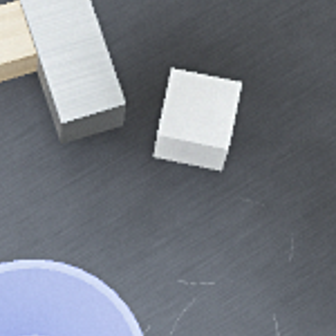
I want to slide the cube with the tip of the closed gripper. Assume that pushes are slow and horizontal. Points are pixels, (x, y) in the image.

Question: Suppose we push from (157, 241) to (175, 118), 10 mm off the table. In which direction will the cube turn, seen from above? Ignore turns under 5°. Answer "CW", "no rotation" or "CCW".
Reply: CW

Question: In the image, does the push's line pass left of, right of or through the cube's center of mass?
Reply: Left of it
